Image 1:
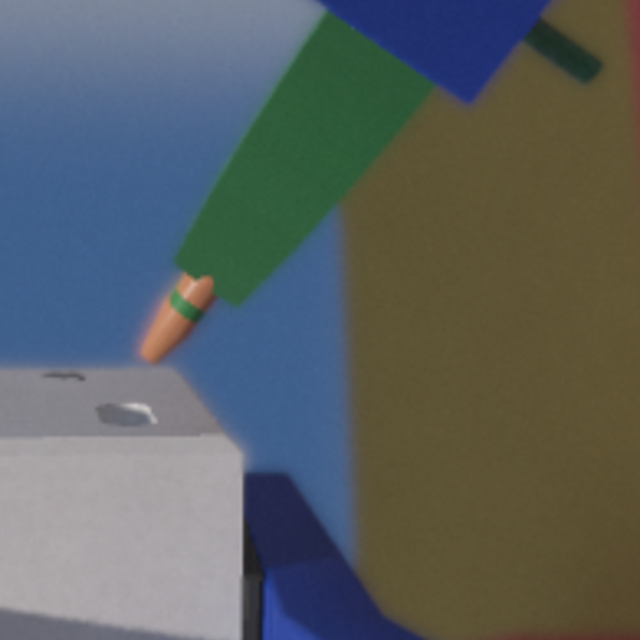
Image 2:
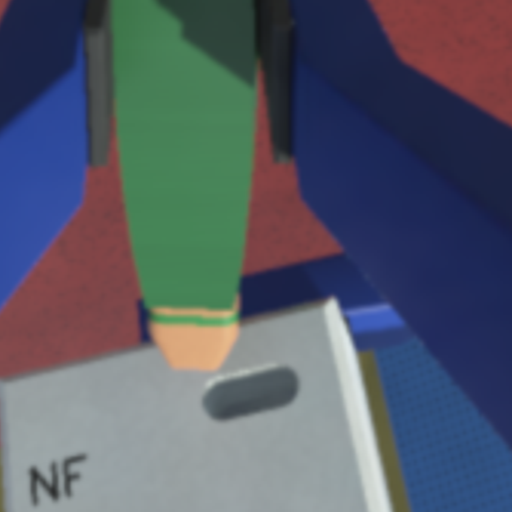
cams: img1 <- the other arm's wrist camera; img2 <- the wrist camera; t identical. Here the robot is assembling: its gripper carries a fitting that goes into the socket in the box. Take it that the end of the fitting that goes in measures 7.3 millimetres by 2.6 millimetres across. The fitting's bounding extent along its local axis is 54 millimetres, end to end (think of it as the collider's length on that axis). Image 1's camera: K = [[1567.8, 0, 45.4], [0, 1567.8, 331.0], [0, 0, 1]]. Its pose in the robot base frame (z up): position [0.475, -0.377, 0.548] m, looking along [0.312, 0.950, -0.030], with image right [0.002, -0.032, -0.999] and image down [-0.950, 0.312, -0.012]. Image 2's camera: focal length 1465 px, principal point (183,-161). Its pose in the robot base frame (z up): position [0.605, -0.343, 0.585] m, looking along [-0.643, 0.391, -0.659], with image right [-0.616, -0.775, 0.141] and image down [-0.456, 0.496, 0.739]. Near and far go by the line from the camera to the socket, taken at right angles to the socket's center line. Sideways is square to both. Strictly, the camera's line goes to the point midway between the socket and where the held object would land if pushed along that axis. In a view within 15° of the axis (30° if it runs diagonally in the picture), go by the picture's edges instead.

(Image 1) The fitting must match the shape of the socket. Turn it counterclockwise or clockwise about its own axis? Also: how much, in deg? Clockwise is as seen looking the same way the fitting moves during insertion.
10 degrees counterclockwise

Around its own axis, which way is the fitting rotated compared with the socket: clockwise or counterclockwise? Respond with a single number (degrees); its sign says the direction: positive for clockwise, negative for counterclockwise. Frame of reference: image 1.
+10

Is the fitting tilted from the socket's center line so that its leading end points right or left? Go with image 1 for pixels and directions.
left

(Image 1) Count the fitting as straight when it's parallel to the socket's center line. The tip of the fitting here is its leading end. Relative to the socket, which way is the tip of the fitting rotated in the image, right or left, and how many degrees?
Left, 34 degrees

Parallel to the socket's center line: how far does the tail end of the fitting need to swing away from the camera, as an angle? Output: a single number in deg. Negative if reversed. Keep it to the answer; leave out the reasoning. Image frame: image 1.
+14

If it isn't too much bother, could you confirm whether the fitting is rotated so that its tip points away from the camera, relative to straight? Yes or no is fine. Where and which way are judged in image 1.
Yes

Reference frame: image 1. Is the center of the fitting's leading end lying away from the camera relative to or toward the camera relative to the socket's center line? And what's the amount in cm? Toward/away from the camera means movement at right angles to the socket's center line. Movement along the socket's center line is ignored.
0.39 cm away

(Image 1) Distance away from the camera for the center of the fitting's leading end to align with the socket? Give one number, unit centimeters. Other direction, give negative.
-0.39
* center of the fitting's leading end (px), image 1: (150,352)
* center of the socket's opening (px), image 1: (125,414)
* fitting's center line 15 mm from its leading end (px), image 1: (281,175)
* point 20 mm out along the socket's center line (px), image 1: (125,109)
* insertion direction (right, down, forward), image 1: [0.00, 0.99, 0.13]
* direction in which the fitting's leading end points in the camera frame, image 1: [-0.54, 0.77, 0.33]
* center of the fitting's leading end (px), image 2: (194,363)
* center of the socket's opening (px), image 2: (250,392)
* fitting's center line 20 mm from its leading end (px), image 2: (189,144)
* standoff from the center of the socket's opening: 0.36 cm
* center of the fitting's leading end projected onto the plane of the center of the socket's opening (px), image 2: (203,377)
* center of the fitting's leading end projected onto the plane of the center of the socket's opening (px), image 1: (150,404)

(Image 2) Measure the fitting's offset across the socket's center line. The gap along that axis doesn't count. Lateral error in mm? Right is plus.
-2.7 mm

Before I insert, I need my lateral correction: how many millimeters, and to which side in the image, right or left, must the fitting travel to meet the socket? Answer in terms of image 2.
2.7 mm, right
